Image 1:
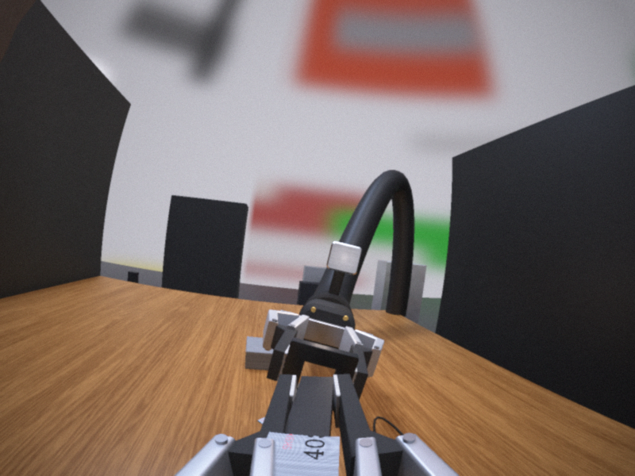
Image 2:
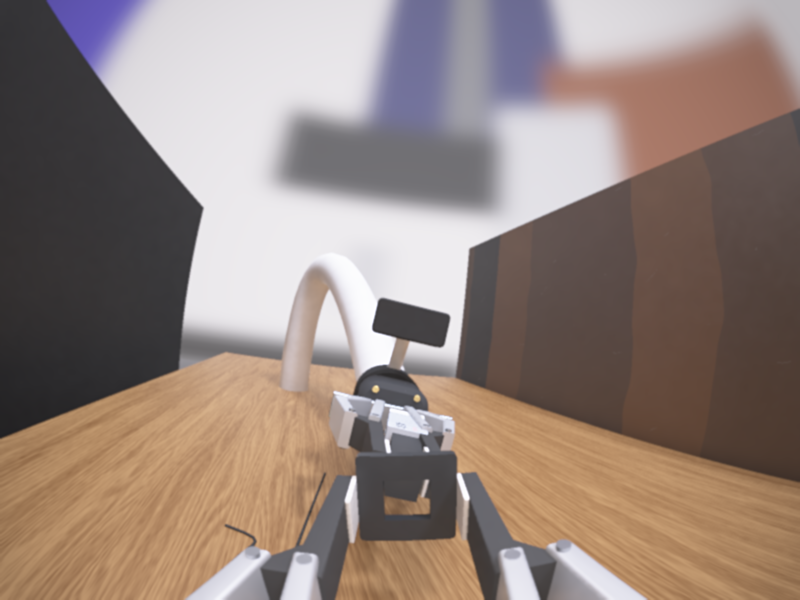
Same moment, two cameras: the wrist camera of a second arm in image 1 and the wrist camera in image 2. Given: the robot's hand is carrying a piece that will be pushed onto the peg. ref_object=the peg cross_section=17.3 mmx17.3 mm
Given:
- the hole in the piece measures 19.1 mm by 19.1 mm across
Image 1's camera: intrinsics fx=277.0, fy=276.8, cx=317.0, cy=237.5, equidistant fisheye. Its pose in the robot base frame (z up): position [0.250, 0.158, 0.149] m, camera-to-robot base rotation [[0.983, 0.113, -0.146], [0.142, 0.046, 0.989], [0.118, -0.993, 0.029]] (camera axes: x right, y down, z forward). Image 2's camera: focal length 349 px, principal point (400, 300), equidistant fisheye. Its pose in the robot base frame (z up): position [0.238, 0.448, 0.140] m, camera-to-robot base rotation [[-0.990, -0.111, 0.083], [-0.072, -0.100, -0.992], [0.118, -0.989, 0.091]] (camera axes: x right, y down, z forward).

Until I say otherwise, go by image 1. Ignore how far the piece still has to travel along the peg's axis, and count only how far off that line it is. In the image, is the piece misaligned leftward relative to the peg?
Yes
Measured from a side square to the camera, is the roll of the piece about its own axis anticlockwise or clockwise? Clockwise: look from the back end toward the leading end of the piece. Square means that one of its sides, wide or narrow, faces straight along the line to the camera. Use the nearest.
Anticlockwise
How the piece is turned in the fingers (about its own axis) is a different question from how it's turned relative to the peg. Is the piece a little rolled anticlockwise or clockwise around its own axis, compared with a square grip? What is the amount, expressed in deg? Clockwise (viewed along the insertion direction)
0°
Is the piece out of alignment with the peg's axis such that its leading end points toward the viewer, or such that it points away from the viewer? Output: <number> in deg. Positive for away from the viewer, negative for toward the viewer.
0
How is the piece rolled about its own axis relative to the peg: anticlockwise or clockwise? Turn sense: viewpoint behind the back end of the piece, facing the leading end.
Anticlockwise
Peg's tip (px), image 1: (317, 389)
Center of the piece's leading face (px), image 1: (316, 378)
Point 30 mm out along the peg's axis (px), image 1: (321, 367)
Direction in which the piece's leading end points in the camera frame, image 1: [-0.09, -0.01, -1.00]
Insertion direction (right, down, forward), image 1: [-0.09, -0.01, -1.00]
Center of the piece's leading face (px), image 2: (407, 495)
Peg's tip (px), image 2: (402, 483)
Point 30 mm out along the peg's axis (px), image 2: (402, 512)
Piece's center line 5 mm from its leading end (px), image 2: (407, 500)
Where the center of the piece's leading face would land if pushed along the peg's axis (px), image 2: (406, 483)
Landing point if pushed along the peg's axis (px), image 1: (314, 389)
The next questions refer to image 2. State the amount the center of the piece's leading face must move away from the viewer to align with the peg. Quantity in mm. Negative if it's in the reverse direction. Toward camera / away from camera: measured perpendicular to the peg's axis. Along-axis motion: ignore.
-0.4
